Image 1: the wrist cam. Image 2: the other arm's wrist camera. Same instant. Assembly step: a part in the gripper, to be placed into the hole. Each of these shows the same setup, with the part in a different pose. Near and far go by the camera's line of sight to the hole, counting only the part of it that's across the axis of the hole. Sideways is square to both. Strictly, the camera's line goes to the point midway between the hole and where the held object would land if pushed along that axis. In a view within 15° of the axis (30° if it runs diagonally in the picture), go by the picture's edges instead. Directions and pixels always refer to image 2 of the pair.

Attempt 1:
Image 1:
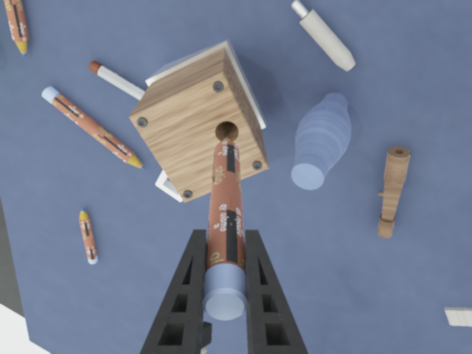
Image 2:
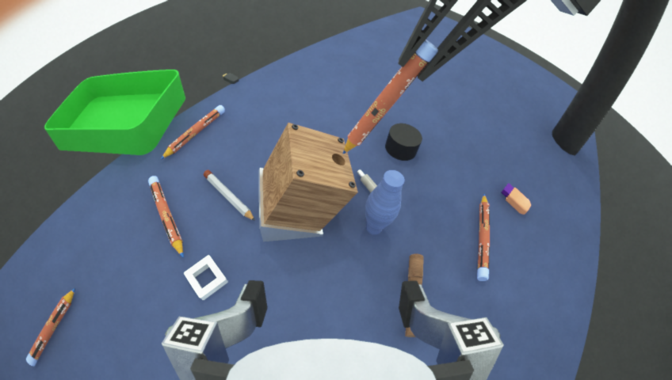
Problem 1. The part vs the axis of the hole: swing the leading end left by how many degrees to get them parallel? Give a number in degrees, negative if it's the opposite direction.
0
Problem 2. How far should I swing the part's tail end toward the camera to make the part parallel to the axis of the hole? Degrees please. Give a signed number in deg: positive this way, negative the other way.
0

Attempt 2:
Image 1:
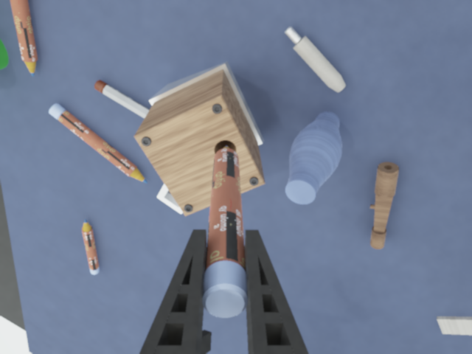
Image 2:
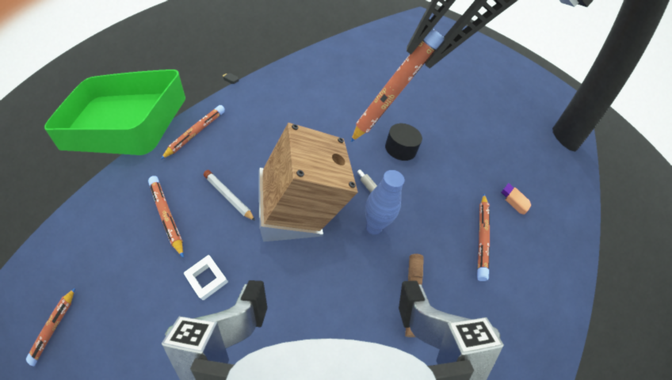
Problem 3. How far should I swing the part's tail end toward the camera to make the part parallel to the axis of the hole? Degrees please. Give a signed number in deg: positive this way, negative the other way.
2

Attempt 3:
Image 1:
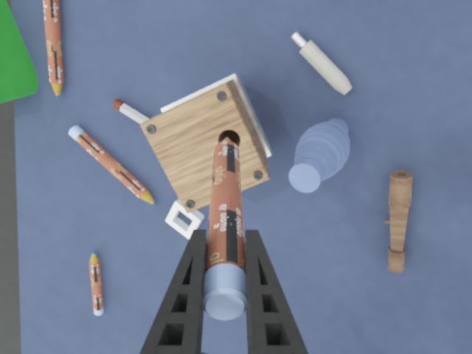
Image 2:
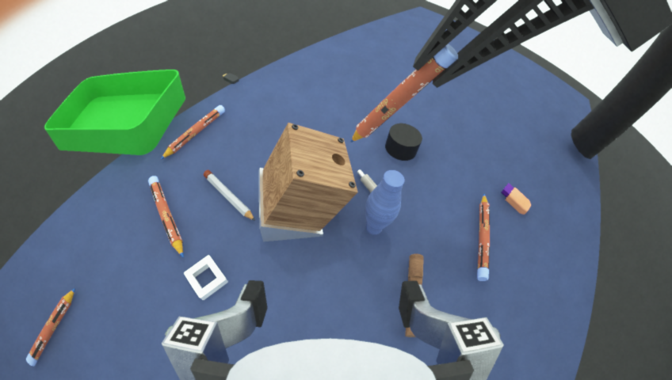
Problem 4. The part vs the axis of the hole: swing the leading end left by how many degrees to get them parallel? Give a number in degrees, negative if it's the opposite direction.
-6
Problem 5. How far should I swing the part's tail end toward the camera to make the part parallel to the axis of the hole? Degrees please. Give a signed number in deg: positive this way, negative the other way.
-12

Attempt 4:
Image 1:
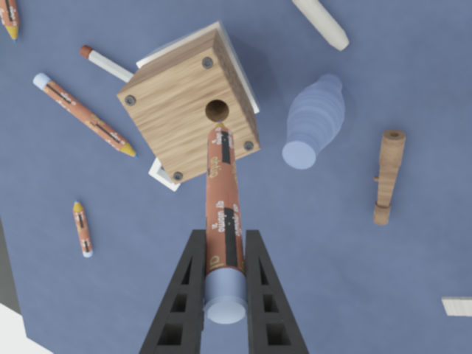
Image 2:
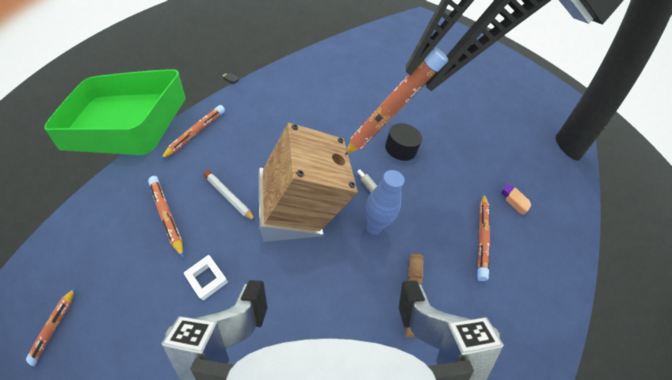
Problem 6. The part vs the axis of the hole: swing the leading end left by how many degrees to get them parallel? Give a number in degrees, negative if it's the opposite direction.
-3
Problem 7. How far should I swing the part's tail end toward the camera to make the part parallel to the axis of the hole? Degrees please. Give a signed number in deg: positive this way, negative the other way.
-6
